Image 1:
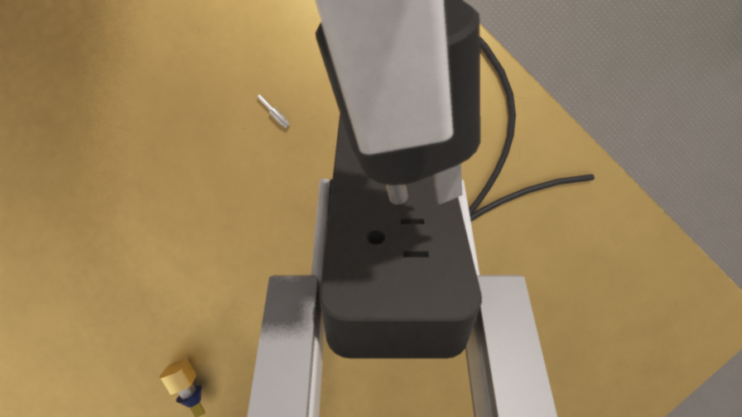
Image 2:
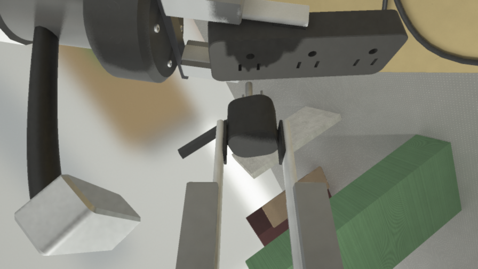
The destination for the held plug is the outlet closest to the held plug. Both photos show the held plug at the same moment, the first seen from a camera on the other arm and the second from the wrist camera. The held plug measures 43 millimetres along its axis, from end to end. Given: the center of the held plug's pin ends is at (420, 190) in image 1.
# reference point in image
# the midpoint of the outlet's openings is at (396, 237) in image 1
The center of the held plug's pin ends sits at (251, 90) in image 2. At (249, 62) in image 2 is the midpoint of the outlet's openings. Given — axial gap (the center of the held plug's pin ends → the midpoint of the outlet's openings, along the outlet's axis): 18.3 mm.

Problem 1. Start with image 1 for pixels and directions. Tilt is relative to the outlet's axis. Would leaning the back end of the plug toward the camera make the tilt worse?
Yes
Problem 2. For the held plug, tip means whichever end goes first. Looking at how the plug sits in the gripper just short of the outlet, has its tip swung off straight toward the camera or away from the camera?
Its tip has swung 6° away from the camera.
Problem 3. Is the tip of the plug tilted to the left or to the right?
The tip is tilted to the right.
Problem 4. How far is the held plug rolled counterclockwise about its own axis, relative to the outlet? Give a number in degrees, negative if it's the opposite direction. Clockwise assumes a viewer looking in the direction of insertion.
18
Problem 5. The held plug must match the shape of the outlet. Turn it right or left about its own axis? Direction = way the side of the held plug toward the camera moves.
Left
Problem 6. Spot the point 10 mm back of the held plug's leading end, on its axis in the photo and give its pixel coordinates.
(415, 161)
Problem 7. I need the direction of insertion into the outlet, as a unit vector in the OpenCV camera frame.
[0.00, 0.72, 0.69]
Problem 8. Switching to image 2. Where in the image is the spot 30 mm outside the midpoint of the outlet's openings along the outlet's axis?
(253, 101)
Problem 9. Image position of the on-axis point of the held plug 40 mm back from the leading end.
(252, 140)
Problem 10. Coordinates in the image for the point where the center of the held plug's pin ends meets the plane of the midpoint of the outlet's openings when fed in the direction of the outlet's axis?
(248, 67)
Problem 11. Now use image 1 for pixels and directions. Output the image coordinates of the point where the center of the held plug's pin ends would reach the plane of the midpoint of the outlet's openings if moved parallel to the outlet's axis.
(414, 237)
